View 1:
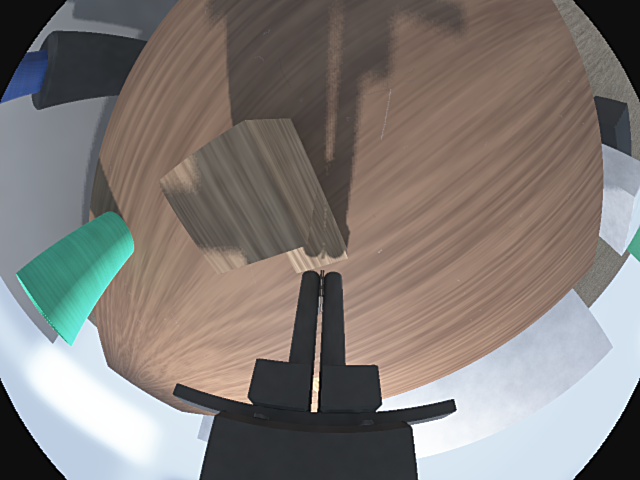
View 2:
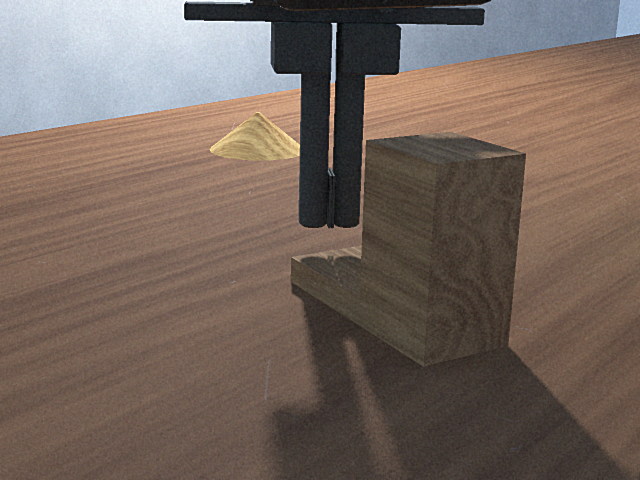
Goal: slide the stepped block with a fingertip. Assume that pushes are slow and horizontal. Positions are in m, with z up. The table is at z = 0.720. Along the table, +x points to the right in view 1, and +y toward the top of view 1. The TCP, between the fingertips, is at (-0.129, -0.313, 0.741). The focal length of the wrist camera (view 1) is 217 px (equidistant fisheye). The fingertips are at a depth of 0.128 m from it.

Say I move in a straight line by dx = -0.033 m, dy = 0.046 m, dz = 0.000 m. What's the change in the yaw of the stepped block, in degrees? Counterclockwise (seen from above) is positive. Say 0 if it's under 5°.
-19
